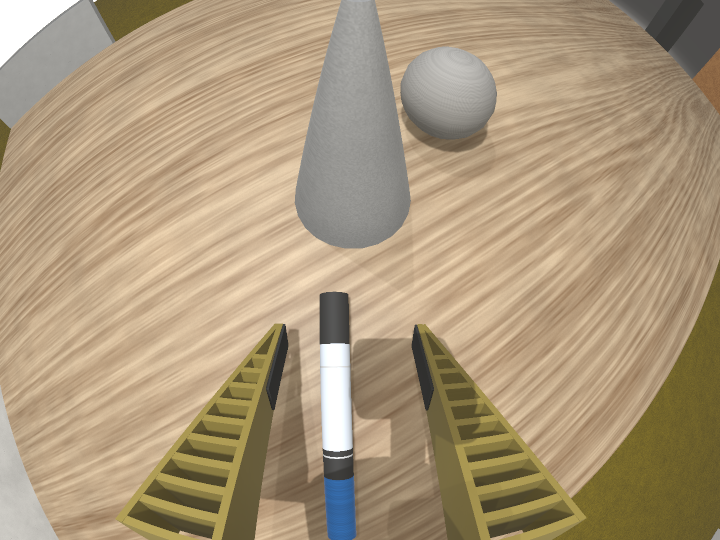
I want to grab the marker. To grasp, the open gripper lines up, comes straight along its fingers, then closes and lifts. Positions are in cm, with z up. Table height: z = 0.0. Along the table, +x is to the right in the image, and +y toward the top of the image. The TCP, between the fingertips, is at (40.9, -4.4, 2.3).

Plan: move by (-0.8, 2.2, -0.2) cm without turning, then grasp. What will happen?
The fingers miss it, and close on air.
